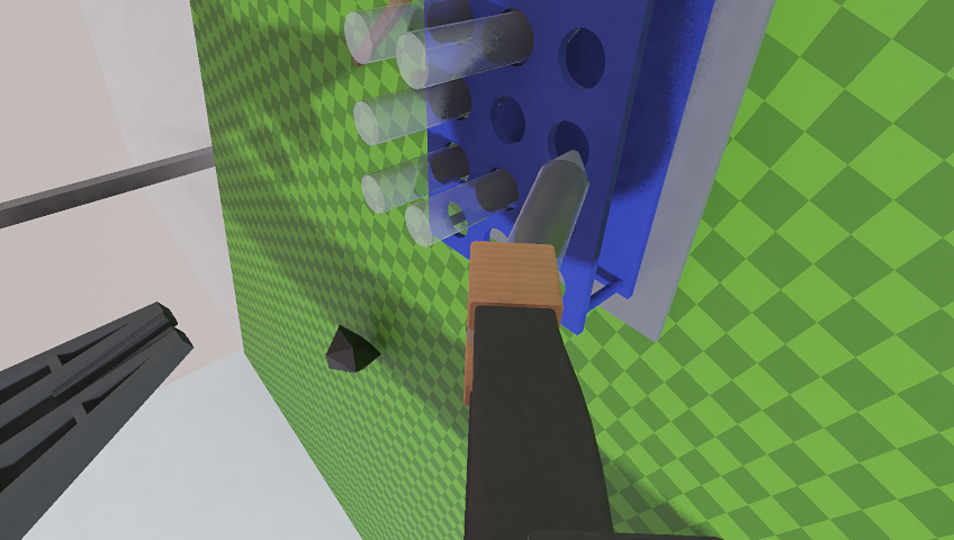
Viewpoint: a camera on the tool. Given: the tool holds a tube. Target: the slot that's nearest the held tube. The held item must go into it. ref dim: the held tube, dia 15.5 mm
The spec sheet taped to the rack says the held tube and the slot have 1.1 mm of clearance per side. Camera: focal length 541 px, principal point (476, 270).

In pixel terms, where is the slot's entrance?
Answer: (567, 147)
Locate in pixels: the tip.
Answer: (573, 155)
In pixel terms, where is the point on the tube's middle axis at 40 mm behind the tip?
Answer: (539, 238)
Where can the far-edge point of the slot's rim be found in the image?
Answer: (550, 155)
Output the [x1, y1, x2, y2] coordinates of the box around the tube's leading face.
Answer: [567, 150, 579, 160]
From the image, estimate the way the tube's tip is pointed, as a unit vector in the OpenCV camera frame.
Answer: [0.34, -0.70, 0.63]
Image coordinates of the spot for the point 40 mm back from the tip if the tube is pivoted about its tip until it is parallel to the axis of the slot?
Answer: (480, 196)
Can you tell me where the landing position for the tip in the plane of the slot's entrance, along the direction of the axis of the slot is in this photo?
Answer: (585, 150)
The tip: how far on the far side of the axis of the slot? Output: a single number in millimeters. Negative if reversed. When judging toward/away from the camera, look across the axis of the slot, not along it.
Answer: -7
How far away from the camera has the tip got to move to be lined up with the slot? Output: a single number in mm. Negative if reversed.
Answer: 7
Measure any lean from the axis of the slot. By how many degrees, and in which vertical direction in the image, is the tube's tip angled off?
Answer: 25° up
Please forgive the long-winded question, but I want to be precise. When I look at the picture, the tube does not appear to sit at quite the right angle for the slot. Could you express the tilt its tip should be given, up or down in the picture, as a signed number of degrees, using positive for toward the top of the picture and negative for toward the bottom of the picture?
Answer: -25°
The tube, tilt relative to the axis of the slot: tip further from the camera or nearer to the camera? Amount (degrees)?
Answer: Further, 16°
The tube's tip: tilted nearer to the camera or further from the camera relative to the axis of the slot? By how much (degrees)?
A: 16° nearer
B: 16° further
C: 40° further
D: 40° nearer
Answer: B
